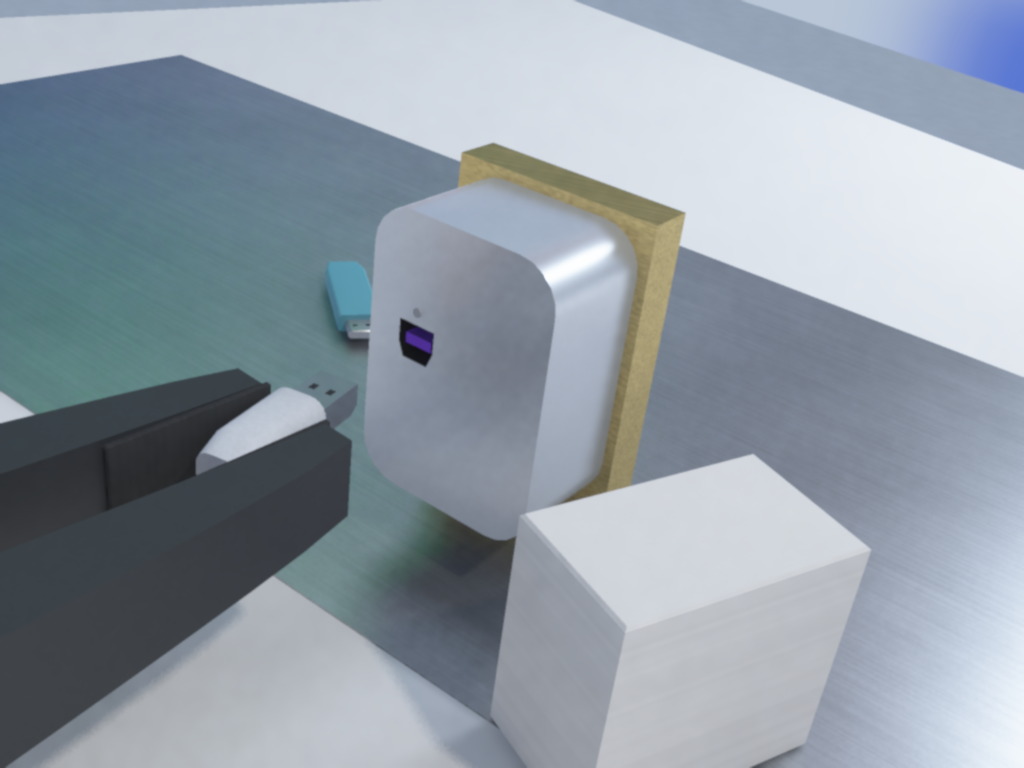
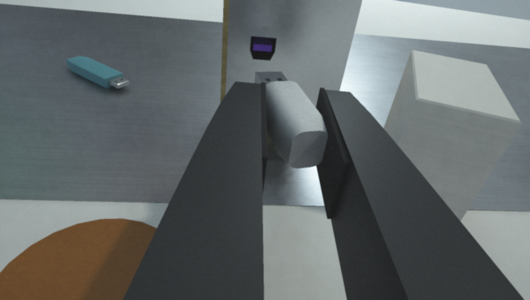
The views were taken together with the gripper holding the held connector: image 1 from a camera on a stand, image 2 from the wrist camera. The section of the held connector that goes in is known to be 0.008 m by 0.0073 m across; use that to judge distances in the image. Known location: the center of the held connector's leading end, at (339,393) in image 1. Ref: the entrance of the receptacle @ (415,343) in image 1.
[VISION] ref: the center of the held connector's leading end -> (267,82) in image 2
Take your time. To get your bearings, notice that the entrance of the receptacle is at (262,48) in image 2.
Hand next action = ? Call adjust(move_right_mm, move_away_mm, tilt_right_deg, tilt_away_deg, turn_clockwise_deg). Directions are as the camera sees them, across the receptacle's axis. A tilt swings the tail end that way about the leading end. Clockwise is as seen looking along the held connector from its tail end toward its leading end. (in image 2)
adjust(0.6, -2.8, -11, -3, 0)
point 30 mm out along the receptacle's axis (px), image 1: (302,397)
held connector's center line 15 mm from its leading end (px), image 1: (290,429)
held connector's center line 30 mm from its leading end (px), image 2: (301,139)
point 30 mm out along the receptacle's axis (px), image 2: (270,87)
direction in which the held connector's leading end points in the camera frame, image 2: [-0.27, -0.59, 0.76]
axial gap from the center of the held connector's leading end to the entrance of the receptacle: 20.8 mm
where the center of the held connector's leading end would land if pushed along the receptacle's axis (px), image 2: (262,56)
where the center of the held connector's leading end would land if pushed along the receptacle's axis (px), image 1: (415,356)
